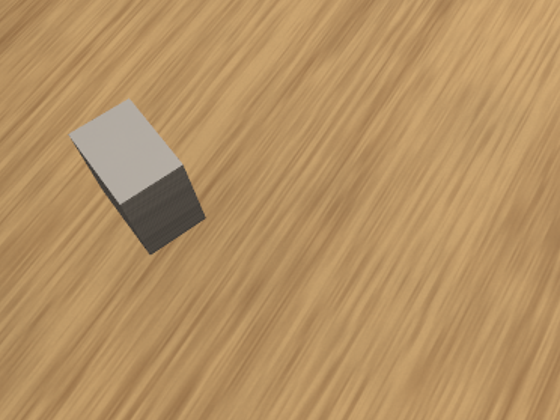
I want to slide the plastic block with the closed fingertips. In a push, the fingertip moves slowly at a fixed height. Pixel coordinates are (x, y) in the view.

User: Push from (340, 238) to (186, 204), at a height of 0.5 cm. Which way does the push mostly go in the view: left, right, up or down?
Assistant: left

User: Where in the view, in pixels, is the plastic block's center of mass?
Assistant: (139, 177)

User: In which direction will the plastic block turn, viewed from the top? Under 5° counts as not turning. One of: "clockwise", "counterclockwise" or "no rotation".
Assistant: no rotation
